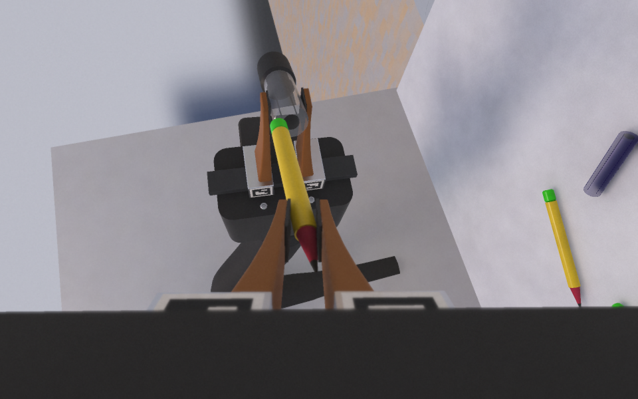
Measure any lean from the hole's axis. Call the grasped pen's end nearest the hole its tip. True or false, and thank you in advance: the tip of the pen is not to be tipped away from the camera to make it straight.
True
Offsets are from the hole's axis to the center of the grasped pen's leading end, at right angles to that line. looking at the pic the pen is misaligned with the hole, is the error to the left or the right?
to the left
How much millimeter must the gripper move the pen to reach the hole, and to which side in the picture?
6 mm to the right
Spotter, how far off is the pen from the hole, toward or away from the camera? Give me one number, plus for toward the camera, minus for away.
+5 mm
